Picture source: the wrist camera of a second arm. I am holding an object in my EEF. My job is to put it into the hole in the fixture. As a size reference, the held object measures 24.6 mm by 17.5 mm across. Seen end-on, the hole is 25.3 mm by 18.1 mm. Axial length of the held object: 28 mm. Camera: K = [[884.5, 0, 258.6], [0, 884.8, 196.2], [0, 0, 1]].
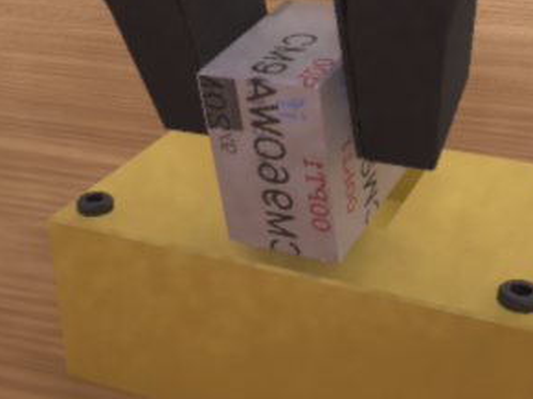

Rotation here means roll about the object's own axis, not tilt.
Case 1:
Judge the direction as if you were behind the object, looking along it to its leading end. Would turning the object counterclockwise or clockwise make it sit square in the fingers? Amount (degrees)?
Counterclockwise, 5 degrees
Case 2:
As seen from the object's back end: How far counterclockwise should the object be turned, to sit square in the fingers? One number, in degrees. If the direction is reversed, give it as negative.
5
